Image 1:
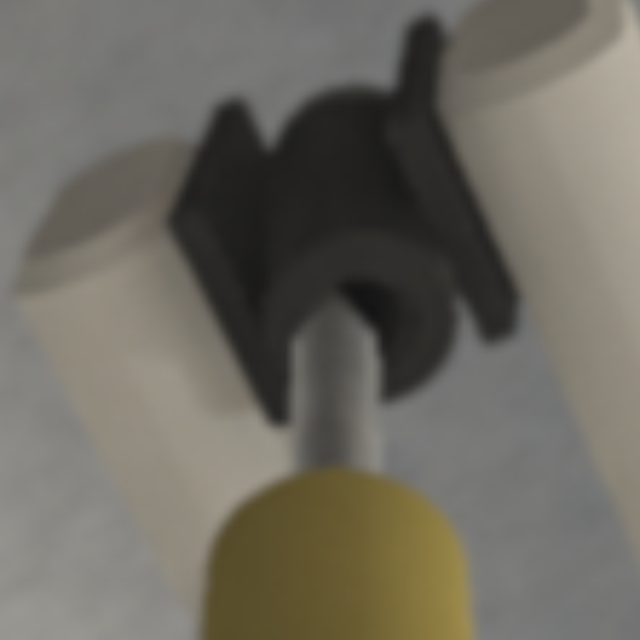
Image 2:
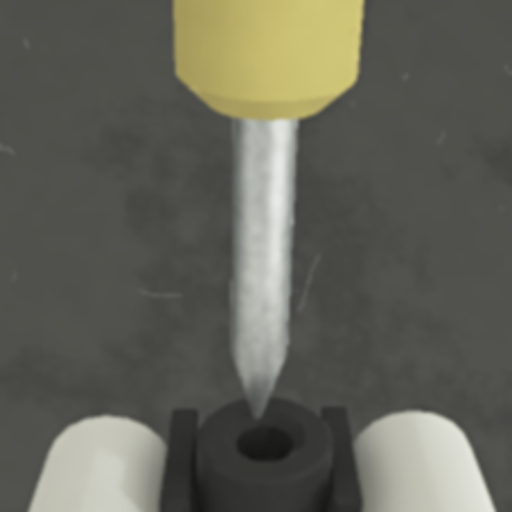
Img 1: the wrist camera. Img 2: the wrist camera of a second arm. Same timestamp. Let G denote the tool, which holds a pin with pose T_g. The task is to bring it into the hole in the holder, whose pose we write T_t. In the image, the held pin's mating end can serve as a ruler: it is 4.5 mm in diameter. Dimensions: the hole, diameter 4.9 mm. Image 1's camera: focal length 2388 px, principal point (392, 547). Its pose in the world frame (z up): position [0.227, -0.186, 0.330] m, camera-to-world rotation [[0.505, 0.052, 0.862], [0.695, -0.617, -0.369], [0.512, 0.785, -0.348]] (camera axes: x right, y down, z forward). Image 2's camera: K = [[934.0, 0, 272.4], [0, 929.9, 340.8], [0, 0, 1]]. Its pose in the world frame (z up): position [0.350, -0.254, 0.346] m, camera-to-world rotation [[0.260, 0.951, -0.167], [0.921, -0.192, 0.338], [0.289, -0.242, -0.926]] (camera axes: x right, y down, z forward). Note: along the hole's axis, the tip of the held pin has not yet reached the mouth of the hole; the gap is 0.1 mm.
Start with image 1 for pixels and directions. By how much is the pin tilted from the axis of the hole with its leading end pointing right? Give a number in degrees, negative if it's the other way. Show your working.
Leading end at (334, 296)
30 mm back along its center line: (336, 581)
If it were straight, that would be at (336, 581)
The difference has a component of 0.0 px right
At about 21.45 px/mm, that's 0.0 / 21.45 = 0.0 mm
Its tail end leans asin(0.0 / 30) = 0° that way
Final answer: 0
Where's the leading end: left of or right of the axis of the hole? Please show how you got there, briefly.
Leading end at (334, 296), hole at (361, 324)
Gap along the axis ≈ 0.1 mm
Pushed straight in, it lands at (334, 295)
Its miss has a component of 26.8 px left
Scale that way ≈ 17.39 px/mm
Offset = 26.8 / 17.39 = 1.5 mm
Final answer: left
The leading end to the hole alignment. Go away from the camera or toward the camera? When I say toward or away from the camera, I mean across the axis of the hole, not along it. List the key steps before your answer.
Image 1: leading end at (334, 296), hole at (361, 324)
Image 2: leading end at (257, 416), hole at (265, 435)
Let g be the gap along the axis, d the offset away from image 1's camera, and s the offset to the right in image 1
s ≈ -1.5 mm
In image 1 it looks -1.6 mm out along the axis: 0.45 g + 0.89 d + 0.01 s = -1.6
In image 2 it looks 1.6 mm out along the axis: 0.77 g - 0.59 d - 0.24 s = 1.6
Solving: g = 0.2 mm, d = -1.9 mm
Final answer: away
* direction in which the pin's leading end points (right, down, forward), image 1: [-0.02, -0.53, 0.85]
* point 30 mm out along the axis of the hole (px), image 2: (276, 83)
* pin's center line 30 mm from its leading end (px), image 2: (266, 70)
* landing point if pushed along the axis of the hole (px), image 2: (257, 417)
